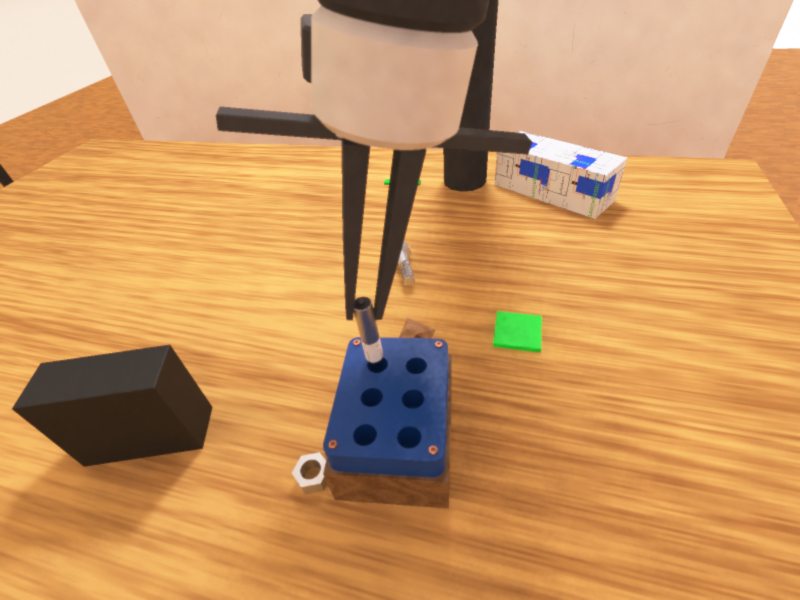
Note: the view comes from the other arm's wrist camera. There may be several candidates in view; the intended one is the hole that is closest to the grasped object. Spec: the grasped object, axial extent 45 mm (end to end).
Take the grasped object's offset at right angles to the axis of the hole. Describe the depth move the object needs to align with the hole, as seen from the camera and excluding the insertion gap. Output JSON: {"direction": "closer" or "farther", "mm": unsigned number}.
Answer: {"direction": "closer", "mm": 4.3}
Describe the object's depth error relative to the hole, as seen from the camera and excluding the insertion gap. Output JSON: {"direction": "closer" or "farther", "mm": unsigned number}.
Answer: {"direction": "farther", "mm": 4.3}
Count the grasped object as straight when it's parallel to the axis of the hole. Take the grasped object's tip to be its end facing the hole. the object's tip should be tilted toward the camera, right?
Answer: yes
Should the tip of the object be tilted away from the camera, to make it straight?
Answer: No
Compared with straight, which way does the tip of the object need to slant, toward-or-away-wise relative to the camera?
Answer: Toward the camera
